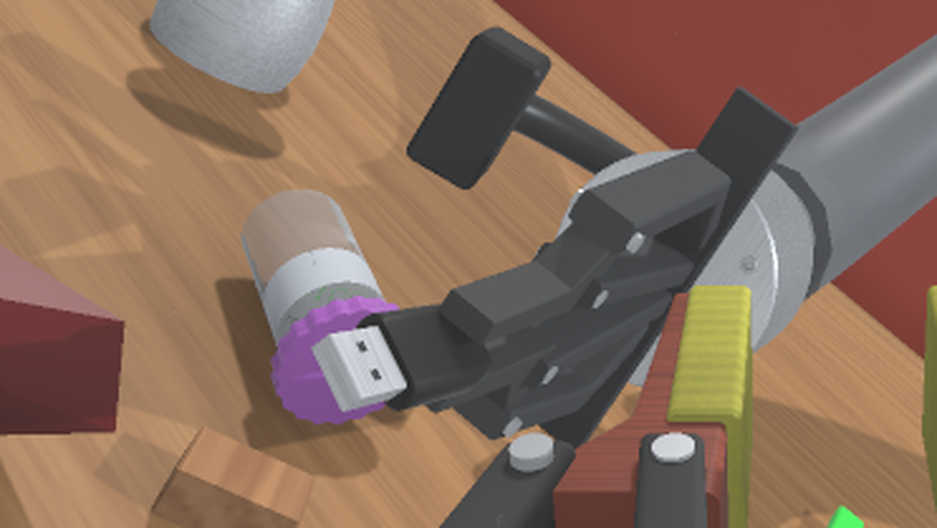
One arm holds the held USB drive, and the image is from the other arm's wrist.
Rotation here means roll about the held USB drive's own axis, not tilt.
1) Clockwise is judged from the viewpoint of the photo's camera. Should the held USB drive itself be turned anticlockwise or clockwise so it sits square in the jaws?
anticlockwise
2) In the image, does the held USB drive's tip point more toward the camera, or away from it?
toward
